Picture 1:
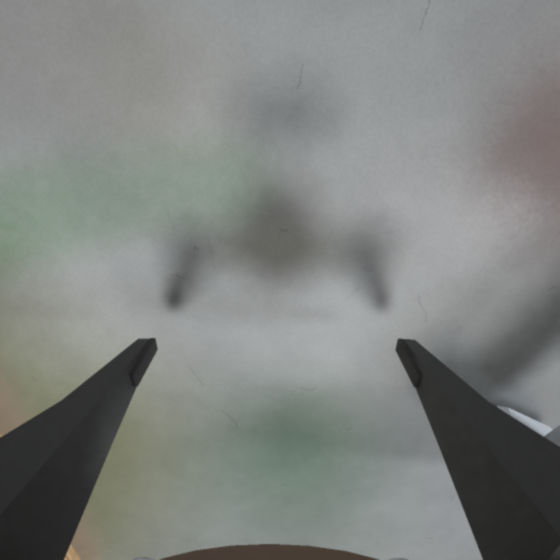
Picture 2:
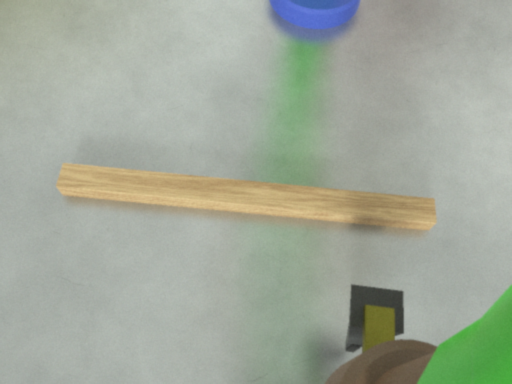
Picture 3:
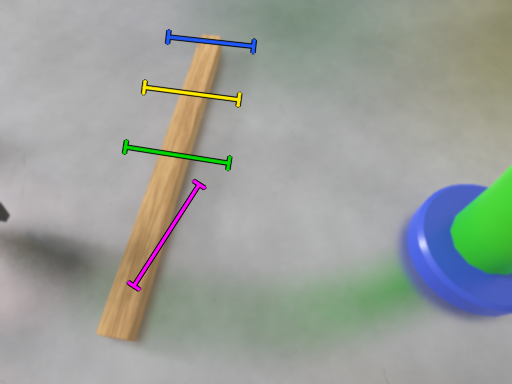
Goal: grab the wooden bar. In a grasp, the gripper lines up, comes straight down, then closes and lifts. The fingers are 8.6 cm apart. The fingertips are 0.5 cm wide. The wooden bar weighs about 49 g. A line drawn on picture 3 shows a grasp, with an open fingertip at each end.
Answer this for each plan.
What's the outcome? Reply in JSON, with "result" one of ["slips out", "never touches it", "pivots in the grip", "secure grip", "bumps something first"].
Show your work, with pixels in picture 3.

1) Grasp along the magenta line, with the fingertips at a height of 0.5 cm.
Open fingertips: [133, 285] and [199, 184]
Way in: a finger hits the wooden bar at [125, 281].
Answer: {"result": "bumps something first"}
